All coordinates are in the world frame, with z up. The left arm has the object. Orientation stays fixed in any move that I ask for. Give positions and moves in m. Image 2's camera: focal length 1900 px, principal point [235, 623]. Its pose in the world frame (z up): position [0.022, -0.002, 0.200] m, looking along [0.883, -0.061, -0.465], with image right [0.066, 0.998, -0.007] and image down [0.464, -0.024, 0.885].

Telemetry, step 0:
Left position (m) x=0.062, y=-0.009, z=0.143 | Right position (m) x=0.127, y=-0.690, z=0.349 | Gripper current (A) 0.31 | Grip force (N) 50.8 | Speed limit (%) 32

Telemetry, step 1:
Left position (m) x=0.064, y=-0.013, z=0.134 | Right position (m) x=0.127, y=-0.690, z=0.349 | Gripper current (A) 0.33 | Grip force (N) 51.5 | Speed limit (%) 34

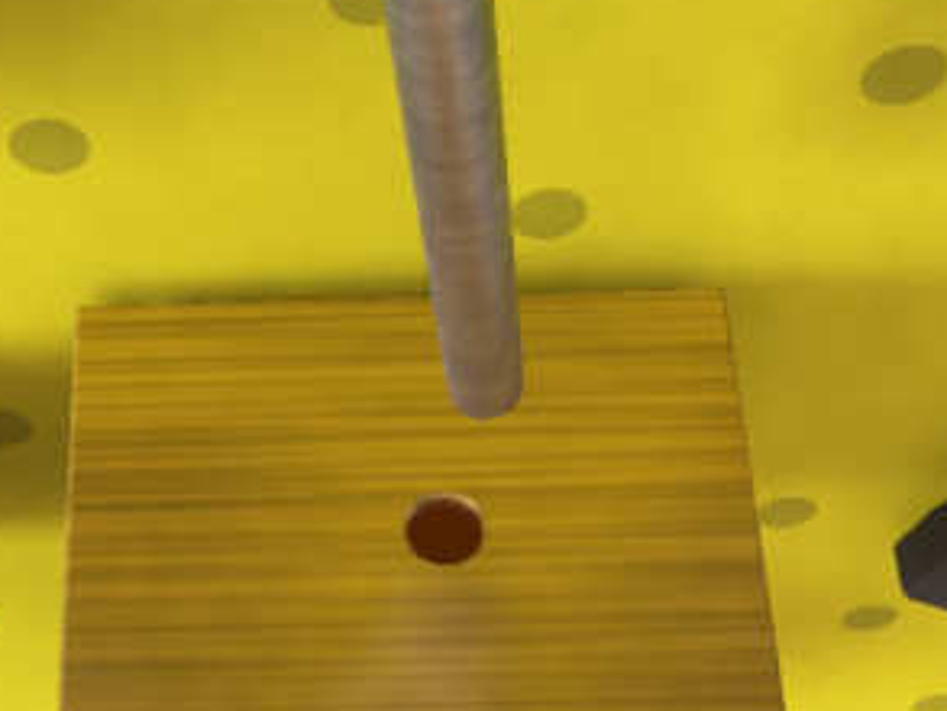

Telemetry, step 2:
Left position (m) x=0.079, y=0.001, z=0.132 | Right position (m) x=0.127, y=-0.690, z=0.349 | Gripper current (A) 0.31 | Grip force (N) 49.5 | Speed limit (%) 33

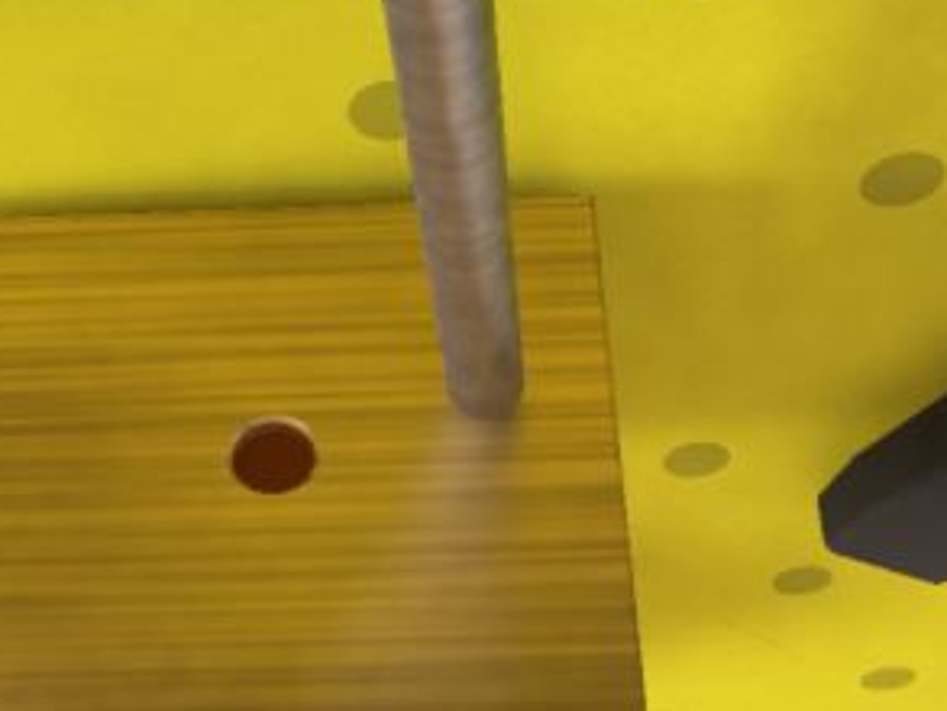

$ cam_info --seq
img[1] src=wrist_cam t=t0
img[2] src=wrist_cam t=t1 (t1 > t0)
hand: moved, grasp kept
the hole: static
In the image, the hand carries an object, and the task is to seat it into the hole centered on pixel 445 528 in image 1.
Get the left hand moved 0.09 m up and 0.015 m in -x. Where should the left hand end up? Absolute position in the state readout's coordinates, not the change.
x=0.064, y=0.001, z=0.222
